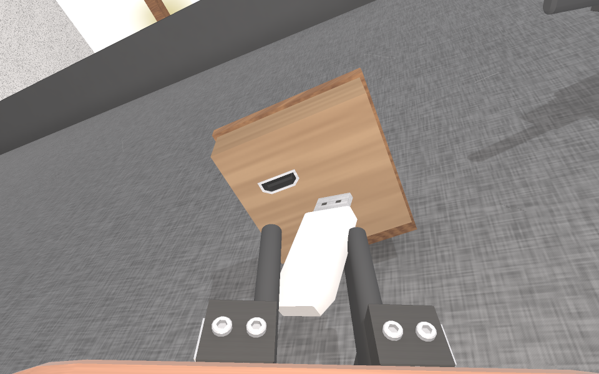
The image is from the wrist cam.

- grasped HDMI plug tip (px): (336, 199)
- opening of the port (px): (279, 183)
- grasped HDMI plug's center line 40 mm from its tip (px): (306, 284)
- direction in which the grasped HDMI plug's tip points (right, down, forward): [0.30, -0.66, 0.69]
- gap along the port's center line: 13 mm
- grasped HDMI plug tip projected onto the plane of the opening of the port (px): (333, 180)
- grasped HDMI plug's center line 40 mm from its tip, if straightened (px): (348, 277)

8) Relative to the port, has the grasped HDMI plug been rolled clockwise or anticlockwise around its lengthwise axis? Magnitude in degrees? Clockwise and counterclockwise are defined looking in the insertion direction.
anticlockwise, 5 deg

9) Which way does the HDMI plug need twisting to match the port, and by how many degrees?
Clockwise, 5°

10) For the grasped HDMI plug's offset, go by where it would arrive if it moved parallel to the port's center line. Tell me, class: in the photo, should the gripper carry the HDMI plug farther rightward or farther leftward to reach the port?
It should carry it farther leftward.

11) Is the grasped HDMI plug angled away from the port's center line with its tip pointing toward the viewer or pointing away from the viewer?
toward

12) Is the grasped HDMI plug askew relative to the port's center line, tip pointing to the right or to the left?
right

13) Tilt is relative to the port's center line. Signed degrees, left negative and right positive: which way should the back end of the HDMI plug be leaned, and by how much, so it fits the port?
+19°
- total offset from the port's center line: 23 mm
